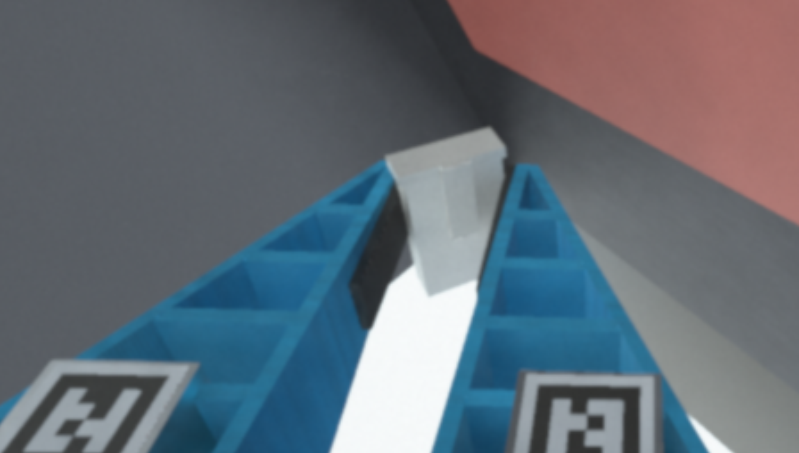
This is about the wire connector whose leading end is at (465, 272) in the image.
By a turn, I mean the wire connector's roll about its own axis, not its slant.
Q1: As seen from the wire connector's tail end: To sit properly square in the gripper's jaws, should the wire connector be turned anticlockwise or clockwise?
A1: Clockwise
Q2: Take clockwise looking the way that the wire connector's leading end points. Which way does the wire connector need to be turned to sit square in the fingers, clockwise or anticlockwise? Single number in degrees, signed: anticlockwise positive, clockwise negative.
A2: -32
